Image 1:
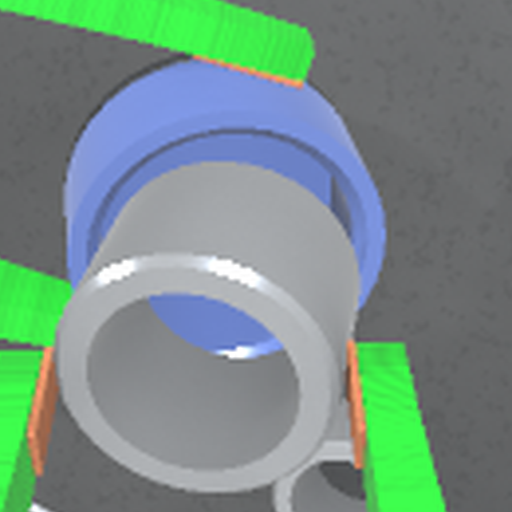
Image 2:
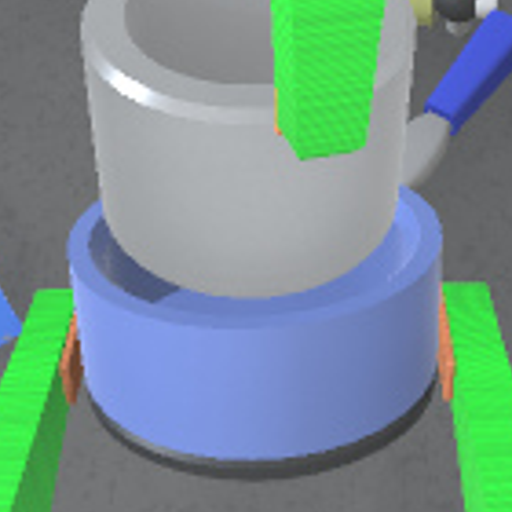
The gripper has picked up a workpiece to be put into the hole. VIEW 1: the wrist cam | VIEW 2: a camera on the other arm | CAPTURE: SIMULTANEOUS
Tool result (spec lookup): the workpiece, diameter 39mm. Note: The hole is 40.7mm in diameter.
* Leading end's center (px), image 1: [231, 277]
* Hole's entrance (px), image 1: [228, 255]
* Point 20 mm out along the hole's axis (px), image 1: [248, 331]
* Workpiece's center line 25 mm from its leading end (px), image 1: [196, 373]
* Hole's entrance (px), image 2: [253, 230]
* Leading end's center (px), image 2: [249, 185]
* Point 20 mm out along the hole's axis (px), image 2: [247, 89]
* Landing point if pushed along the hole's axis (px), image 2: [251, 232]
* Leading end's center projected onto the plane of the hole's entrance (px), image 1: [225, 253]
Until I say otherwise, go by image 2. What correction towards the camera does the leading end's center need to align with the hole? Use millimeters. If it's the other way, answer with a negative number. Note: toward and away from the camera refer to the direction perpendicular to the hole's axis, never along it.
-0.6
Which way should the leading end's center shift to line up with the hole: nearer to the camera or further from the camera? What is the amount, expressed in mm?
Further, 0.6 mm
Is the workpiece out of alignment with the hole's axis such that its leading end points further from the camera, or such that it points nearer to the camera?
Further
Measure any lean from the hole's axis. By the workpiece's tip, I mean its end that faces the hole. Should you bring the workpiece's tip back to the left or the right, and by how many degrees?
The right, 2°
